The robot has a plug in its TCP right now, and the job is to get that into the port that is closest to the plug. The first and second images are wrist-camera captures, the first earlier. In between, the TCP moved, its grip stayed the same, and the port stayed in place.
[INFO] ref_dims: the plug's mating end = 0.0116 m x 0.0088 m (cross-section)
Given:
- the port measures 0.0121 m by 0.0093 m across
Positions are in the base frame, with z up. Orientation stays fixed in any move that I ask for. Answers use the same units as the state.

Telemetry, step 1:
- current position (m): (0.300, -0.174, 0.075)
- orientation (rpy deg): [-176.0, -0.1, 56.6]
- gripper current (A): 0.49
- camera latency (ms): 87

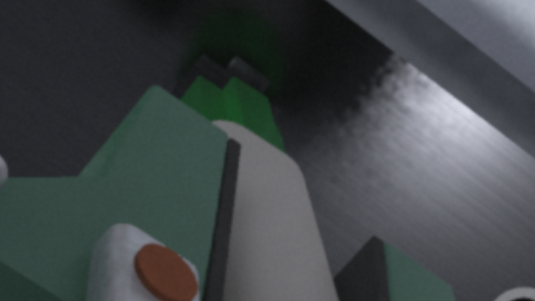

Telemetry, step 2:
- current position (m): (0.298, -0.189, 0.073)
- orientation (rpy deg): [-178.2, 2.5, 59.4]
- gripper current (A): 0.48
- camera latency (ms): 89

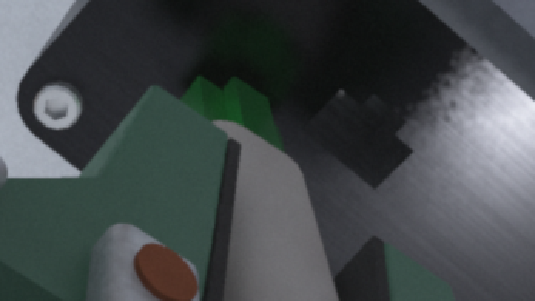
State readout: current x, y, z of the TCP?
(0.298, -0.189, 0.073)
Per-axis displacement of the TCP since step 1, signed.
(-0.002, -0.015, -0.002)
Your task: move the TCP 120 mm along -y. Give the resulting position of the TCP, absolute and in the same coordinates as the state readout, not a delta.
(0.298, -0.309, 0.073)
